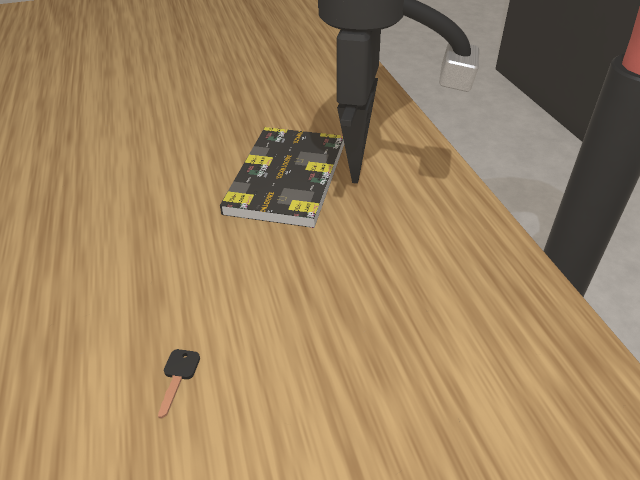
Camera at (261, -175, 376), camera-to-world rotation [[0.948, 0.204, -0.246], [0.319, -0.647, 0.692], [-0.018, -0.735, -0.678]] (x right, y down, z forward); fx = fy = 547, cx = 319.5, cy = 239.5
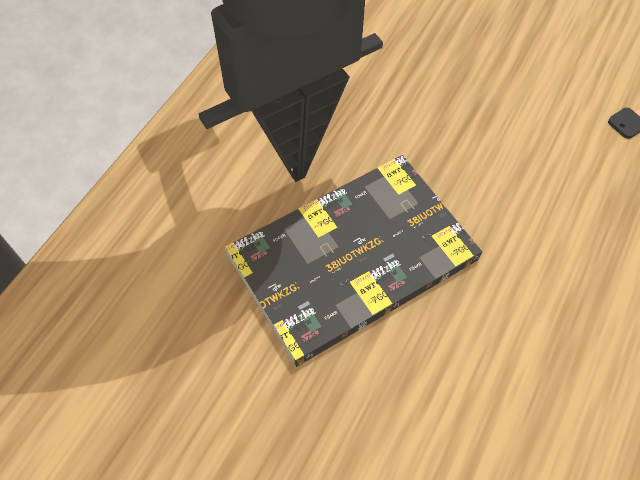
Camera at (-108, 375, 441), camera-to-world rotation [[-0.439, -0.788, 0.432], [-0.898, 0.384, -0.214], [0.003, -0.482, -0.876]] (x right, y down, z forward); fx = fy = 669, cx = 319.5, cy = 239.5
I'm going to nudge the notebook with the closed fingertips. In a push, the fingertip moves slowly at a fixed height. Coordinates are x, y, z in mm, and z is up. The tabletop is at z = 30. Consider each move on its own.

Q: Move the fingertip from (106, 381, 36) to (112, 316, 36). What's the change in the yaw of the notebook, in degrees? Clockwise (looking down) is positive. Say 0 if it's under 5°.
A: 8

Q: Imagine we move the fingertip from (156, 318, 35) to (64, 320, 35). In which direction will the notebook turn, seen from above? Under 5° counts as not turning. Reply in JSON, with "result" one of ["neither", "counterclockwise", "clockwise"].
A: {"result": "counterclockwise"}

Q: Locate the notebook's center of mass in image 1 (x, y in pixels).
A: (287, 172)

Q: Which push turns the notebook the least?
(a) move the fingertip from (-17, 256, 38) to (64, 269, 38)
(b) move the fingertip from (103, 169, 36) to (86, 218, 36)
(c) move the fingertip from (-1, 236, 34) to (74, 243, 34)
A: (b)

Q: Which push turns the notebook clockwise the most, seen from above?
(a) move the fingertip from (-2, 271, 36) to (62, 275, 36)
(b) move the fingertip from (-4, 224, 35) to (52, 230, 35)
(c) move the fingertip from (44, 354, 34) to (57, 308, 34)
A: (a)

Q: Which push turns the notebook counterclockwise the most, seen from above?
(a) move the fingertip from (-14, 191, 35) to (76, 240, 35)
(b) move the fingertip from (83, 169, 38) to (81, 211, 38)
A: (a)

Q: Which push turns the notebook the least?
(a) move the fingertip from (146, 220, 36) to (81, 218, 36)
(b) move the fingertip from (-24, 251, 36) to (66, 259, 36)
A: (b)

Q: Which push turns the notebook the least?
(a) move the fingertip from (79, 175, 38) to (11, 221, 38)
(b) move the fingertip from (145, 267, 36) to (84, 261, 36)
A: (b)
